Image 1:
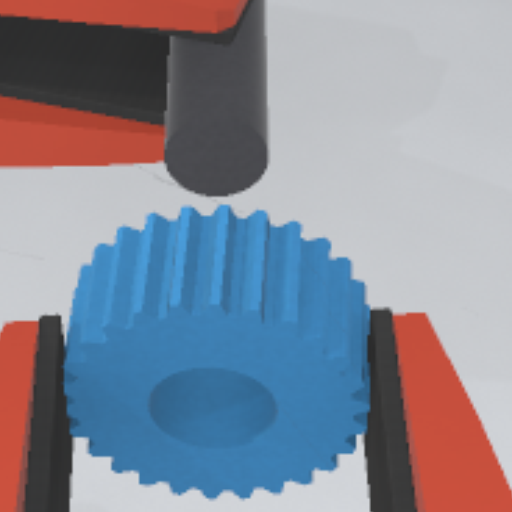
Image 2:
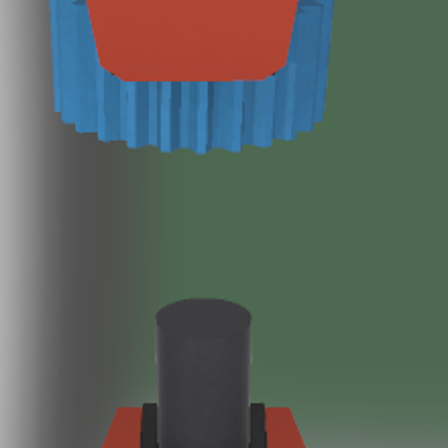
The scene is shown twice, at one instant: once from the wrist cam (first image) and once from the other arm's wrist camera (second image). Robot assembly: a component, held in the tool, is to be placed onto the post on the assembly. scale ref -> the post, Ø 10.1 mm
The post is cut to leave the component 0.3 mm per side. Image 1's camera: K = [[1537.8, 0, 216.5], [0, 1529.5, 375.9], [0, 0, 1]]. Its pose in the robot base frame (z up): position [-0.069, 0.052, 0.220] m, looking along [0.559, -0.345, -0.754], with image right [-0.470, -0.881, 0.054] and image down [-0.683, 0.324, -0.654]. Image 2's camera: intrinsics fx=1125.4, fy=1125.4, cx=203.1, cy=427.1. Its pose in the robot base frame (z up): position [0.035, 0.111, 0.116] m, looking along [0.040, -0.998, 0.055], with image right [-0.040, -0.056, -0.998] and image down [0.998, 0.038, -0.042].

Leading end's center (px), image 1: (221, 311)
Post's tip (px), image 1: (216, 157)
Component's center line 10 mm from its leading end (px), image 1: (213, 401)
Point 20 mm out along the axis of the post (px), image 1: (214, 306)
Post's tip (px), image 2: (203, 317)
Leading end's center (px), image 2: (189, 104)
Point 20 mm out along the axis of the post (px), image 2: (203, 126)
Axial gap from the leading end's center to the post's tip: 21.9 mm
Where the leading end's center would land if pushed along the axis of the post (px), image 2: (190, 315)
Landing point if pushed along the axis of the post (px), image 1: (223, 146)
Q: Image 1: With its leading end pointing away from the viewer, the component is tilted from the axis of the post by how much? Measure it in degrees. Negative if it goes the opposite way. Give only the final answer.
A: -1.6
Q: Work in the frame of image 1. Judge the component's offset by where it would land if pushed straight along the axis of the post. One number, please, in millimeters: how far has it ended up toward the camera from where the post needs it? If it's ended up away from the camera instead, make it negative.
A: +1.3 mm
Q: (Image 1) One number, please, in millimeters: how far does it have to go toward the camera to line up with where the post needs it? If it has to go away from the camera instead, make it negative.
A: -1.3 mm
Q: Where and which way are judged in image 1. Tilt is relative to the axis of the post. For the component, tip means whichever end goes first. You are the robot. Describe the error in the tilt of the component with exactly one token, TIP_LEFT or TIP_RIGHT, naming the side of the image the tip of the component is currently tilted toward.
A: TIP_RIGHT
